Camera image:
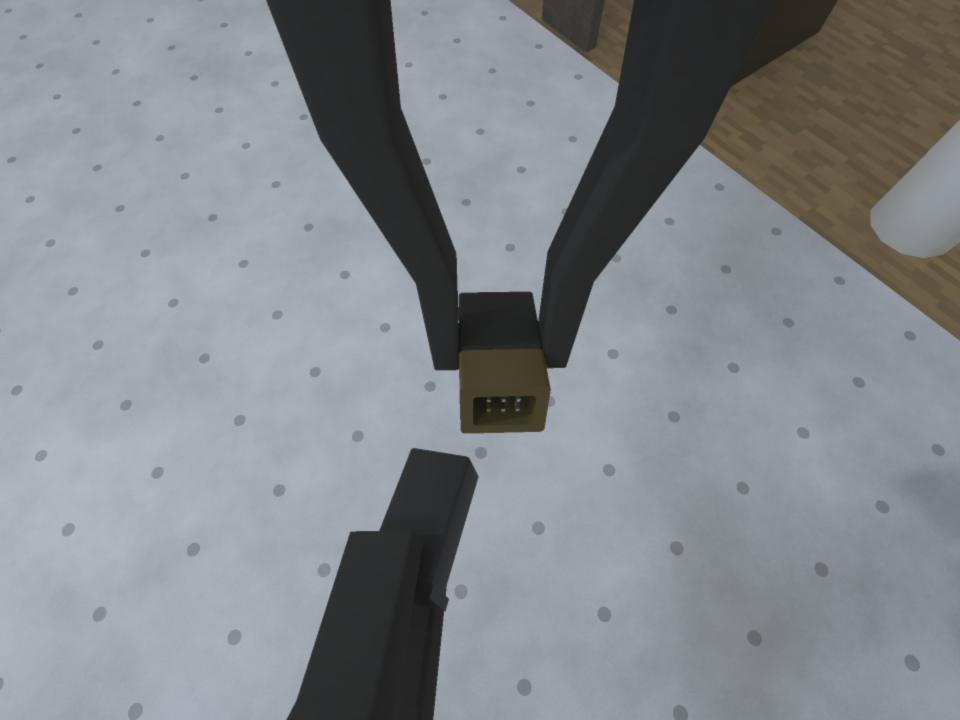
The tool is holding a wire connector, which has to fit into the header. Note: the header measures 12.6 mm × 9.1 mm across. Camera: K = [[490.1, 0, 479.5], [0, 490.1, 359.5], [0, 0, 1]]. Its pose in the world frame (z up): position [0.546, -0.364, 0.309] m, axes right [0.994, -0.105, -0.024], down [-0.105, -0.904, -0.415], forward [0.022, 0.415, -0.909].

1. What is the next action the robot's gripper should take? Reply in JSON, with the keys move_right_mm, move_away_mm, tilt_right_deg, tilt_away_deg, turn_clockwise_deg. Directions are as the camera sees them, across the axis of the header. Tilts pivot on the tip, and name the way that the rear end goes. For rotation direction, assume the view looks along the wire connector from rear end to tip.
{"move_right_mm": 11.8, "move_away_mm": -2.2, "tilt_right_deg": 18, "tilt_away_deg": -10, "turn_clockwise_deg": 12}

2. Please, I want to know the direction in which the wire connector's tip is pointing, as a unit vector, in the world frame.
[0.36, 0.91, -0.19]

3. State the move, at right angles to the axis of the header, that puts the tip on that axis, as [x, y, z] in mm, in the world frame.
[11.9, 0.0, 1.8]

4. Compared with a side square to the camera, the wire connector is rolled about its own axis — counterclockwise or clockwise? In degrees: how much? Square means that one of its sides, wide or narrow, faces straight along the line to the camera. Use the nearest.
counterclockwise, 24°

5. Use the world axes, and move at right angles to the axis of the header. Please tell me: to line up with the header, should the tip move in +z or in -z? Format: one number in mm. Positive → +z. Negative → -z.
+1.8

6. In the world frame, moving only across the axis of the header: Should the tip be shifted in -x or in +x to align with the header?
+x

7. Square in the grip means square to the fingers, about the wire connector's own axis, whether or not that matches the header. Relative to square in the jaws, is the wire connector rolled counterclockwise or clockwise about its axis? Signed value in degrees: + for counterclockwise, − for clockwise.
-1

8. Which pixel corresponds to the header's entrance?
(503,411)

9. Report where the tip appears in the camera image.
(445,461)

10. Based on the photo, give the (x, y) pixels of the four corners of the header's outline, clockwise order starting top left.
(472,397), (536,395), (533,424), (472,425)

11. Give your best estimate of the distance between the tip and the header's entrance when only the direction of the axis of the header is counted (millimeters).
10.1 mm

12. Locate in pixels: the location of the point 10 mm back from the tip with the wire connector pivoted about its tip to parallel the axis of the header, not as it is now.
(444,510)

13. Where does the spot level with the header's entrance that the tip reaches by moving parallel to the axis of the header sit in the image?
(446,420)

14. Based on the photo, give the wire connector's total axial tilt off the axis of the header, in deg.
20°
